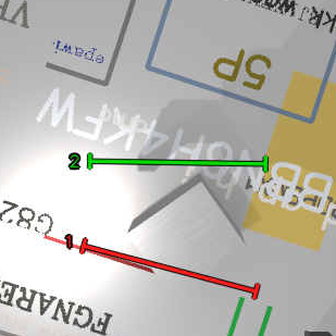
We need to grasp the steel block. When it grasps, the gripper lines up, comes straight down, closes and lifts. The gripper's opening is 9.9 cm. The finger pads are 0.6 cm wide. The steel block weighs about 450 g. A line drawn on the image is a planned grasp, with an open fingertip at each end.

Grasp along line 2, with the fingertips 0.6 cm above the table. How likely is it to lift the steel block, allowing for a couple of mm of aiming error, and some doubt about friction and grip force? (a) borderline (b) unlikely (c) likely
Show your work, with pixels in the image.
Open fingertips: (89, 161) and (265, 164)
Way in: clear.
Between the pads: nothing. They close 0.3 cm to the side of it.
Answer: b
